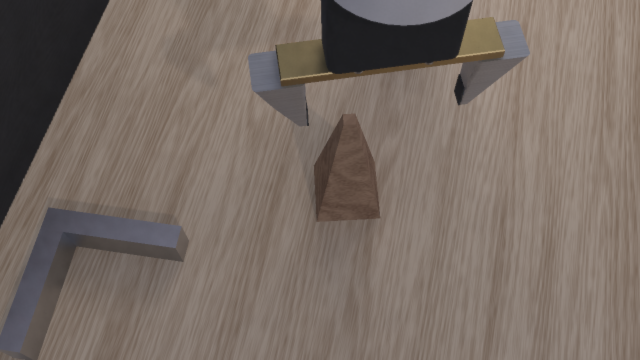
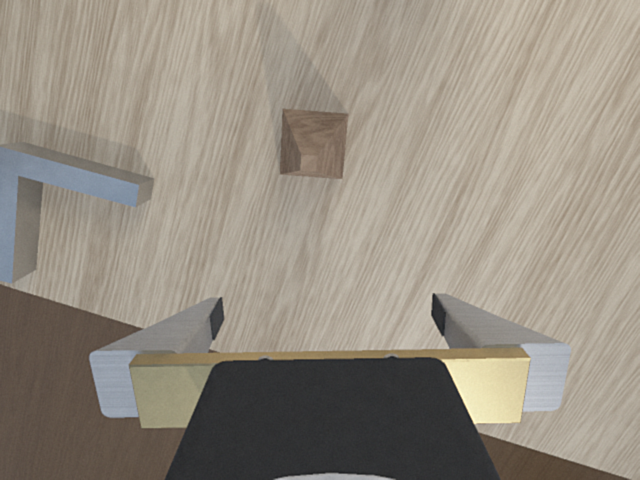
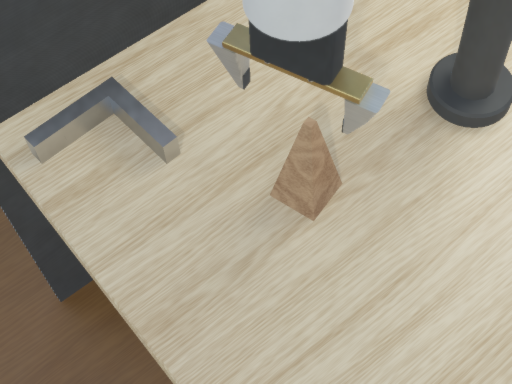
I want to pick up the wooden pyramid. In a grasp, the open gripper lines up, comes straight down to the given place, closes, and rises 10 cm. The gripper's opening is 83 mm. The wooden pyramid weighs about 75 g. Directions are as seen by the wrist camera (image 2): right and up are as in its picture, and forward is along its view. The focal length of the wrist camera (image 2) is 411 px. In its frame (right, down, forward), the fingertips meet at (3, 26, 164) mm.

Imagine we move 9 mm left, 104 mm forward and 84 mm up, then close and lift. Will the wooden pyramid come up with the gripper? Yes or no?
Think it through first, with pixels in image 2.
Open fingertips: (247, 153) and (374, 150)
Their height above the table: 70 mm
Way in: clear.
The fingers overlap it by 44 mm from their tips.
Width at the pads: 26 mm
Once gripped, the pads press on it about 10° from head-on.
Weight: about 75 g
Center of mass: (312, 148), 2 mm horizontally from the middle of where it's gripped
The pads can hold that.
Answer: Yes

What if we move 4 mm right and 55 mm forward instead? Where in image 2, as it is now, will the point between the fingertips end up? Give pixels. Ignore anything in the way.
(332, 290)

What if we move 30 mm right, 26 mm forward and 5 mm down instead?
(390, 306)
